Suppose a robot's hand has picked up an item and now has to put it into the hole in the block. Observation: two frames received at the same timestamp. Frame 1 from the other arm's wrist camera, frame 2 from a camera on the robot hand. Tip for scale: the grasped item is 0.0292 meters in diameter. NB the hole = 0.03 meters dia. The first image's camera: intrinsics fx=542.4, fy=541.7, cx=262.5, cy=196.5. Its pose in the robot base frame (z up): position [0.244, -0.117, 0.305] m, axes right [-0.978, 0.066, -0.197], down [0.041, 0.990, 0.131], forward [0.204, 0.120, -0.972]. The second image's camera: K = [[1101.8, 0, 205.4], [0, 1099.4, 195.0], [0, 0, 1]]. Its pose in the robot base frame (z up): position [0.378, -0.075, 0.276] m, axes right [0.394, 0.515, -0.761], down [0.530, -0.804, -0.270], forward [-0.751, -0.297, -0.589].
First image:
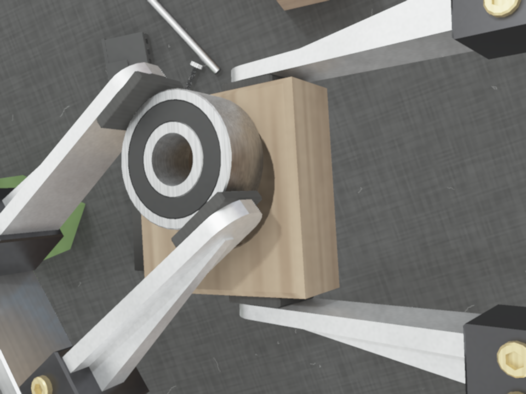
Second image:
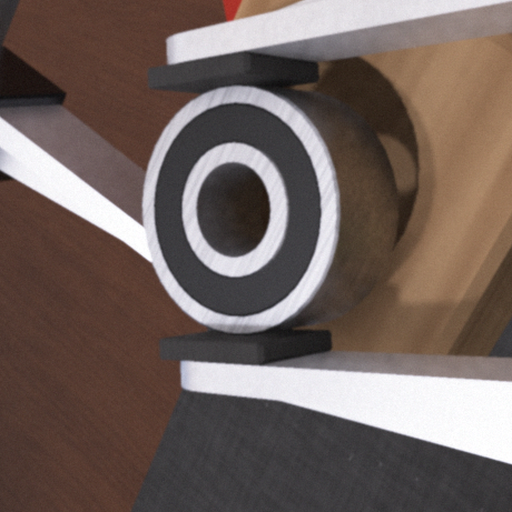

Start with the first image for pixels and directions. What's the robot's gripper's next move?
Swing the item's rear end 3.7° further from the camera, pivoting on its leading end. Shift the item 4.7 mm toward the bottom of the picture and 2.3 mm nearer to the camera. Then slide it straight in.
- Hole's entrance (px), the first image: (217, 182)
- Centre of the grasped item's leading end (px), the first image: (207, 161)
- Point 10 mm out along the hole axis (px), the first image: (188, 182)
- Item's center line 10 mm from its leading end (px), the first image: (179, 159)
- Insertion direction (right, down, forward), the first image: [0.56, -0.01, 0.83]
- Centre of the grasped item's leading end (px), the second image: (295, 208)
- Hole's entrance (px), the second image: (307, 166)
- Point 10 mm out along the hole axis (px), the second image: (261, 169)
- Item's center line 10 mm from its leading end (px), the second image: (245, 209)
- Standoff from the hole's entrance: 1.1 mm
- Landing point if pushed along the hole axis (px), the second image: (300, 207)
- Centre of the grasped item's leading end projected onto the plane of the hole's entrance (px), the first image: (210, 161)

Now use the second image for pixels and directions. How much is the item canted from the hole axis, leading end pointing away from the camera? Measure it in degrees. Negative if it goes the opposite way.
-2.3

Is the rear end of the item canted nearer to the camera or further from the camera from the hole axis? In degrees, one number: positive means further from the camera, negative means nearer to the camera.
+2.3

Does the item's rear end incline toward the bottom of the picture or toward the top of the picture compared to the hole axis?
Up

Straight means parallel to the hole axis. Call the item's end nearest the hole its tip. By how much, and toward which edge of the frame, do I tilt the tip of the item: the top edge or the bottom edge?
3.0° toward the top edge
